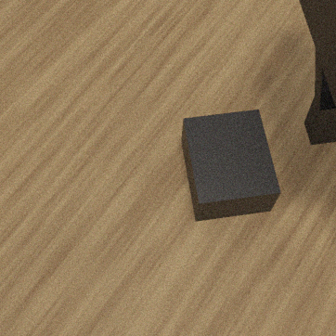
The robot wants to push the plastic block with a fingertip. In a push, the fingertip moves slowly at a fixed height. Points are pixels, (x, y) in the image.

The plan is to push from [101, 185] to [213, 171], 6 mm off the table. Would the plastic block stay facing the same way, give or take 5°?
Yes.
